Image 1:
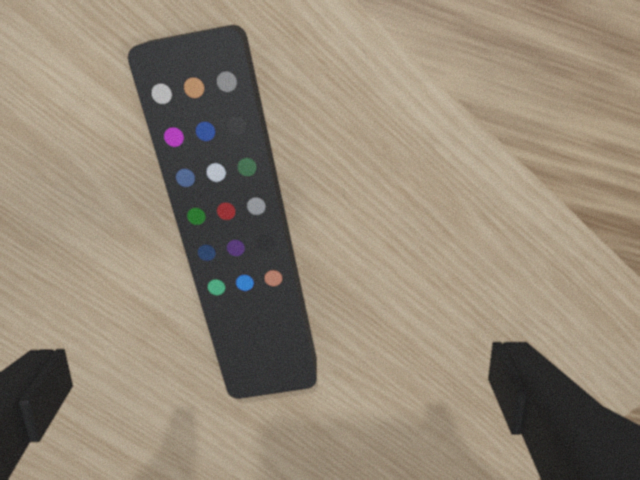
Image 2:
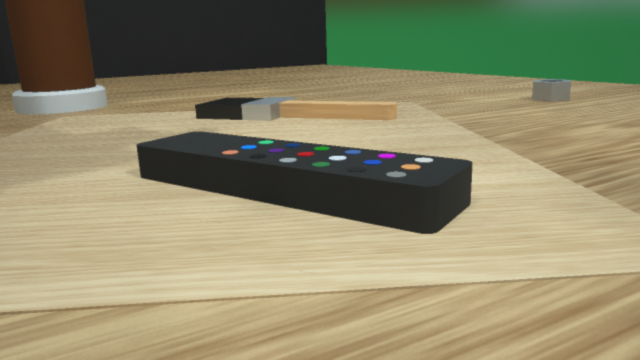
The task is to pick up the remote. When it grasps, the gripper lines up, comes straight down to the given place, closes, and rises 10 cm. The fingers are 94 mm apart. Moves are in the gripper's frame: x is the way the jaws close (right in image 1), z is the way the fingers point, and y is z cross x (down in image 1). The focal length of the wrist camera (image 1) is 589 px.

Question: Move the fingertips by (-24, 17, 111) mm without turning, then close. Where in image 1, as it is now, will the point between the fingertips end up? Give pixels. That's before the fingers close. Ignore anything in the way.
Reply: (239, 237)

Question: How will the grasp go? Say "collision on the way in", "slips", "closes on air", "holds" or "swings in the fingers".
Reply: holds

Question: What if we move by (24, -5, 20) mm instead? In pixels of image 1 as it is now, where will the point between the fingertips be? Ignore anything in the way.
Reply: (378, 297)

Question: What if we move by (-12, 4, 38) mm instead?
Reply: (245, 297)

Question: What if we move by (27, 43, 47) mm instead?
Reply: (375, 385)

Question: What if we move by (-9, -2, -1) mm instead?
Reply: (236, 357)

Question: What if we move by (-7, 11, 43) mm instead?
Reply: (267, 307)

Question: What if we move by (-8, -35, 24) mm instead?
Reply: (245, 182)

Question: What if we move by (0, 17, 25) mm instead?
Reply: (289, 358)
